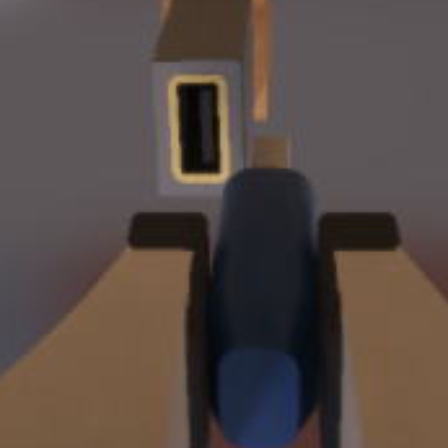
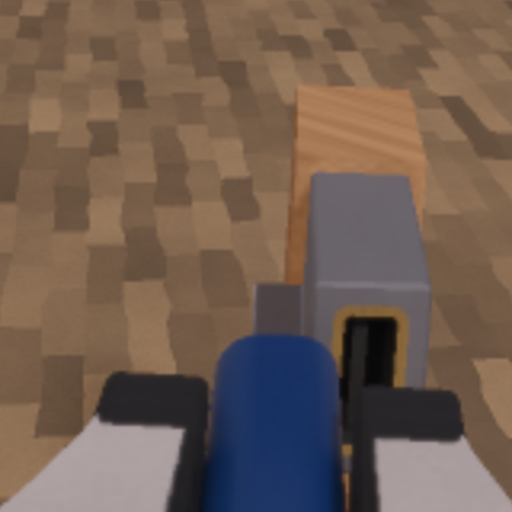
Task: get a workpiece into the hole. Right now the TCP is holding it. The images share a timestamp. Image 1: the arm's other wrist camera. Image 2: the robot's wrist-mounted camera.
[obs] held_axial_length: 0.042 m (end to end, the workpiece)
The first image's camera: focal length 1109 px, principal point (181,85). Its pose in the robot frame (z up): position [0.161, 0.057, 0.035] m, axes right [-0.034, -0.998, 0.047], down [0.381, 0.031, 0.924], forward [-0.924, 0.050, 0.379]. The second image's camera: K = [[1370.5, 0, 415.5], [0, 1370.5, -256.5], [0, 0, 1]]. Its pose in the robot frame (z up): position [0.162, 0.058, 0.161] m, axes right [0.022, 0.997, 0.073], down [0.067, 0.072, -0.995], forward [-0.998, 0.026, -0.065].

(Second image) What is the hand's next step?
Move the workpiece 8 mm to the right and 6 mm further from the camera. Then slide it straight in.
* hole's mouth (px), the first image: (199,129)
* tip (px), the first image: (272,182)
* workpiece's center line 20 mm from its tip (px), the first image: (266,266)
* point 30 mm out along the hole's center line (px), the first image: (174,256)
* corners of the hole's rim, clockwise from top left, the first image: (176,82), (218,81), (221,175), (181,175)
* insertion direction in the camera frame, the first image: [0.10, -0.38, 0.92]
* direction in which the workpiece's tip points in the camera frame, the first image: [0.10, -0.36, 0.93]
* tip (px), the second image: (274,345)
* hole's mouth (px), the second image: (366,380)
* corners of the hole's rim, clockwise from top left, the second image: (344,315), (398,317), (389,445), (335,444)
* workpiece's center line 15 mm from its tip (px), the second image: (271,444)
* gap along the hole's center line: 4 mm
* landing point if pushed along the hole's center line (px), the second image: (275,324)
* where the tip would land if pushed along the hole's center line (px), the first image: (272,167)
